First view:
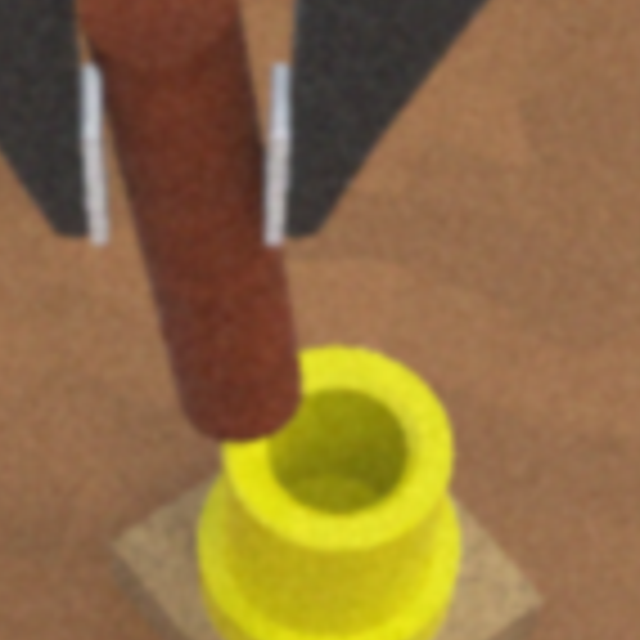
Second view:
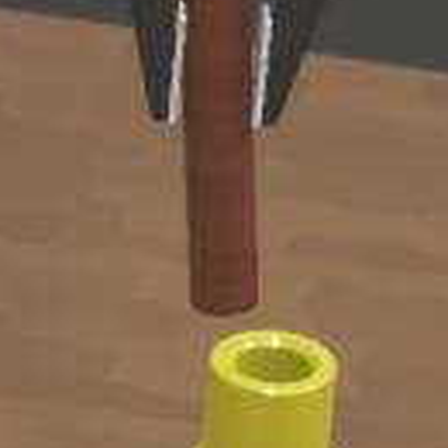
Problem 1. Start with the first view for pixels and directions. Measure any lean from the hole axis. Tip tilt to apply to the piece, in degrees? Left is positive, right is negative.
+6°
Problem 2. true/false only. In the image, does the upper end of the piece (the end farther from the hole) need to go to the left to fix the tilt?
false
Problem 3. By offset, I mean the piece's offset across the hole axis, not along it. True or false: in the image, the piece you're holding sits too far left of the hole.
True
